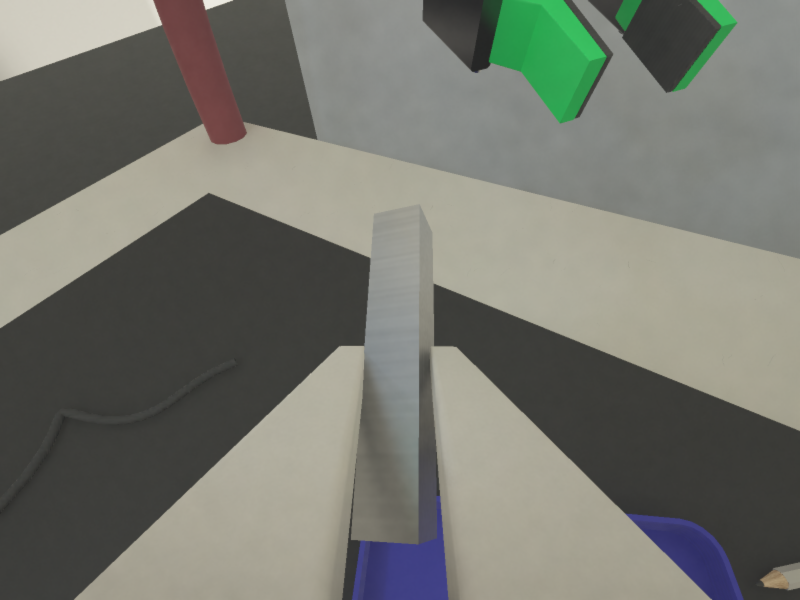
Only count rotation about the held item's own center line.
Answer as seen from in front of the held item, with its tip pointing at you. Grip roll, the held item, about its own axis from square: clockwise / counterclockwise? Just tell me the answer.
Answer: clockwise
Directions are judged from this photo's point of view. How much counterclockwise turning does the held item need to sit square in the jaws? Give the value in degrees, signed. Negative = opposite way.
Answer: -20
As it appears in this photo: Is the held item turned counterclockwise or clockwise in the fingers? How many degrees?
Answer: counterclockwise, 20°
